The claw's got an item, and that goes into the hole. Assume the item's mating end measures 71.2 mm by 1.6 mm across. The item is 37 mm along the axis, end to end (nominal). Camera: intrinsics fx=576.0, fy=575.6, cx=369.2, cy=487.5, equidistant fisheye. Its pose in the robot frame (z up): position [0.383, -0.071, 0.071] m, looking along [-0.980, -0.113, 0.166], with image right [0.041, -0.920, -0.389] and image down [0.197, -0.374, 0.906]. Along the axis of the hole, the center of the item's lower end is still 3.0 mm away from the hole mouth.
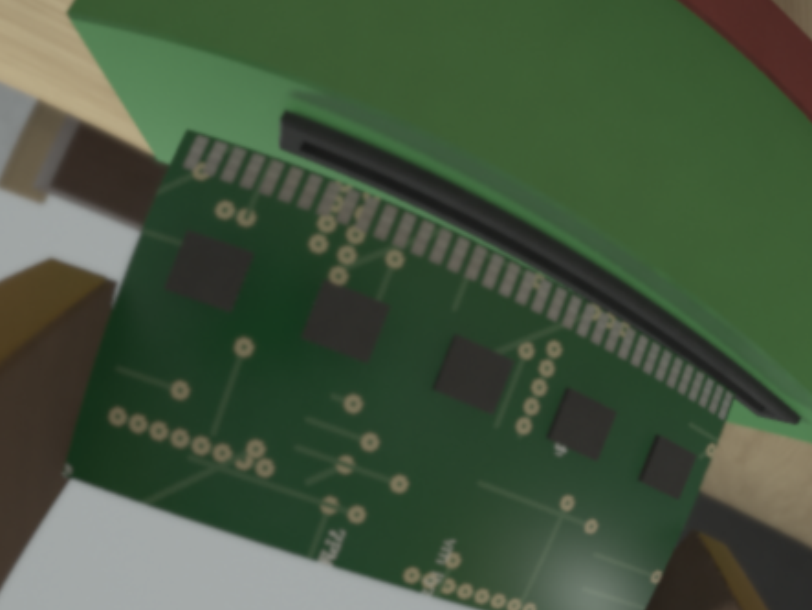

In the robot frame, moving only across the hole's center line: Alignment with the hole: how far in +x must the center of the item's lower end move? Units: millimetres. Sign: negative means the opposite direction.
-5.4
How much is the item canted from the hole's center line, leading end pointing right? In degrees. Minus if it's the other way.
-1
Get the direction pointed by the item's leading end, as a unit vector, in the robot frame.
[0.00, 0.03, -1.00]
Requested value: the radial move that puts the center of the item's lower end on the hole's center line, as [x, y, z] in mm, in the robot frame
[-5.4, -11.1, 0.0]
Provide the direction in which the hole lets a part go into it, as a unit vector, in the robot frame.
[0.00, 0.00, -1.00]
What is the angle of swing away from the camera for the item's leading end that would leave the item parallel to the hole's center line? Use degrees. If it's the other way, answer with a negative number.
+1
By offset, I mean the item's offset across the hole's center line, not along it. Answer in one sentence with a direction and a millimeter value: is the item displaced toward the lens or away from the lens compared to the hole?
It is displaced 8.1 mm toward the lens.
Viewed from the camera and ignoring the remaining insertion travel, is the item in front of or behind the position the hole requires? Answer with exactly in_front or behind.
in_front
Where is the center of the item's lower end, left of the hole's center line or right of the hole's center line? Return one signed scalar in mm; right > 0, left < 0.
-9.3
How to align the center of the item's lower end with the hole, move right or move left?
Right
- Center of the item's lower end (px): (510, 260)
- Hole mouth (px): (588, 288)
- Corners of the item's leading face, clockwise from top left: (199, 131), (729, 389), (721, 387), (201, 137)
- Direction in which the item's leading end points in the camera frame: [0.36, -0.92, -0.17]
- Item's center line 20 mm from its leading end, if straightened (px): (436, 432)
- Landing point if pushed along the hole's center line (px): (520, 235)
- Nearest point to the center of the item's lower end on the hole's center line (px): (579, 311)
